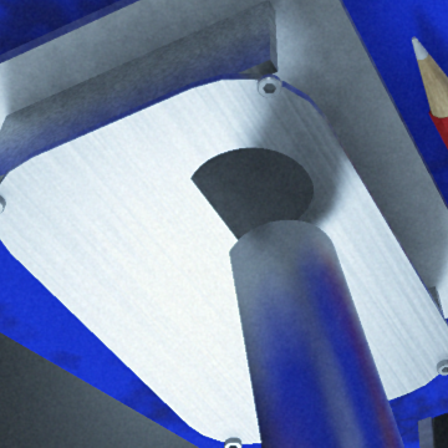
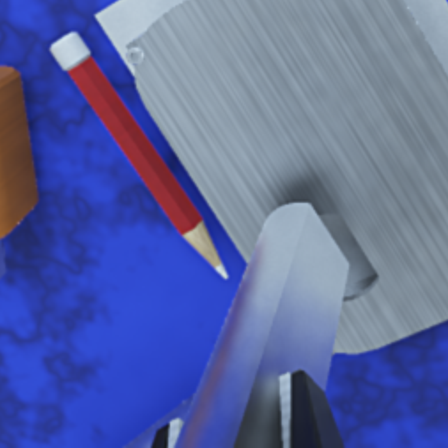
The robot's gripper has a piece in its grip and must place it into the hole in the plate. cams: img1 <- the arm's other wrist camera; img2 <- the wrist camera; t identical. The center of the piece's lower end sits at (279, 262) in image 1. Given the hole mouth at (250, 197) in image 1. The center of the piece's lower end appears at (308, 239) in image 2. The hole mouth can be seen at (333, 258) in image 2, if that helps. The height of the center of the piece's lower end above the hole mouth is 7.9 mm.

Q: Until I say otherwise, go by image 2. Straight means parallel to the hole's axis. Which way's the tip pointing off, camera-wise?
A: Toward the camera.

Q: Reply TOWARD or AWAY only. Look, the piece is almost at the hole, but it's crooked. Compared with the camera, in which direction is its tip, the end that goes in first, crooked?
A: TOWARD

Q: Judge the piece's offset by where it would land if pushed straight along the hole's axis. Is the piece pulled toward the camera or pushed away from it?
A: pulled

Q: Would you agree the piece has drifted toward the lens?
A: Yes

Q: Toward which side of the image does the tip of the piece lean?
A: Right

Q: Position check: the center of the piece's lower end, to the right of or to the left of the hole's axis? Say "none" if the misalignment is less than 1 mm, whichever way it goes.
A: Left

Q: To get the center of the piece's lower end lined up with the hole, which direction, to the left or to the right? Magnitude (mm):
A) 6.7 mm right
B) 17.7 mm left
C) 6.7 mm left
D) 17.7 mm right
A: A
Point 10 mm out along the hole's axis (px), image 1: (250, 233)
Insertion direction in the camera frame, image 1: [-0.11, -0.56, 0.82]
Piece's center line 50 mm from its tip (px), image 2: (256, 416)
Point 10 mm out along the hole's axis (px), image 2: (333, 281)
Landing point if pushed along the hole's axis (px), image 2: (309, 222)
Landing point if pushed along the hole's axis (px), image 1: (278, 233)

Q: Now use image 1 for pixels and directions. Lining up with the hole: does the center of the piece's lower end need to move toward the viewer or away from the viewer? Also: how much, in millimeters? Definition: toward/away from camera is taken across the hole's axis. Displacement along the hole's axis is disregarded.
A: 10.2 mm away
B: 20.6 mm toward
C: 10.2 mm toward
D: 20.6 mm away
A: C

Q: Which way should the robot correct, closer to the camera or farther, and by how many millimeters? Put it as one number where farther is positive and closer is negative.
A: -10.2 mm
